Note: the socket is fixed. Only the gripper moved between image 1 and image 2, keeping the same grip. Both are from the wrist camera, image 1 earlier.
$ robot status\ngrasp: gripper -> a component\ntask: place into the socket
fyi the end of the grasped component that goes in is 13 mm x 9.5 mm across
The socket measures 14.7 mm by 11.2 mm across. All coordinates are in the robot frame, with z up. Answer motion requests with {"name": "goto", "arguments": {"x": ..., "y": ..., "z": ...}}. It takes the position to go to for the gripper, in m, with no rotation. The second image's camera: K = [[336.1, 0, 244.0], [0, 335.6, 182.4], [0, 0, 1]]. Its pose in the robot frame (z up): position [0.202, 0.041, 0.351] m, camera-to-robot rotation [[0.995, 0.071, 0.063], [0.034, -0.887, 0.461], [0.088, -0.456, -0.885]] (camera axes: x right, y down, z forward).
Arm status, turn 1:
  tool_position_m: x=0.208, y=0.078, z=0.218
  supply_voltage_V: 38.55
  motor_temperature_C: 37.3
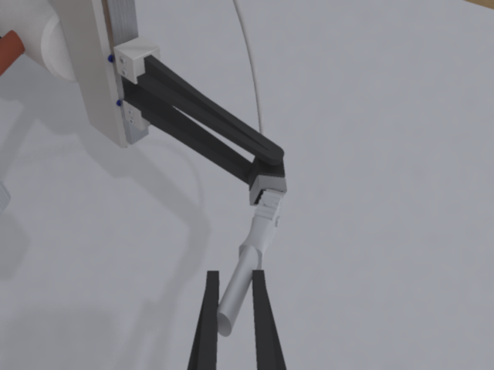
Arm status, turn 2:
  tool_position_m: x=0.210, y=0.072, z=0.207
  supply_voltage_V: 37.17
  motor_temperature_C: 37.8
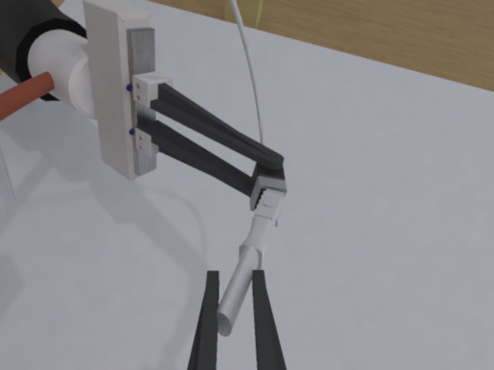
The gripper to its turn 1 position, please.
{"name": "goto", "arguments": {"x": 0.208, "y": 0.078, "z": 0.218}}
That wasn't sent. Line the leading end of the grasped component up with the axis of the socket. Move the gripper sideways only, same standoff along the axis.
{"name": "goto", "arguments": {"x": 0.207, "y": 0.070, "z": 0.203}}
